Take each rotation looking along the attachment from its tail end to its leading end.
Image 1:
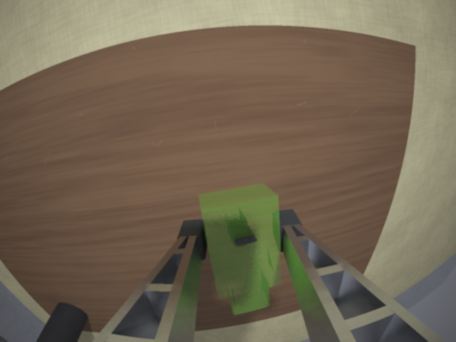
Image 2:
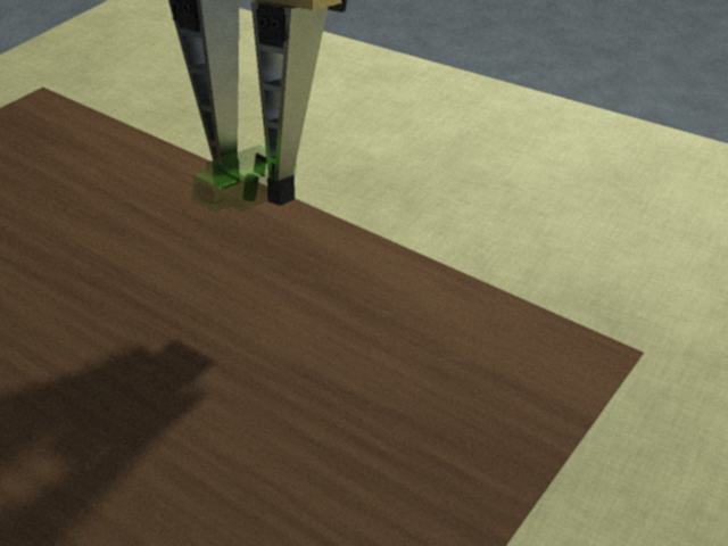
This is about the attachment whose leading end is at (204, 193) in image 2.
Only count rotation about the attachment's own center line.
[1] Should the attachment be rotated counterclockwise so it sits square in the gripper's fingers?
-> No

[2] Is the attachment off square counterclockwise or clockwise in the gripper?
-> Counterclockwise
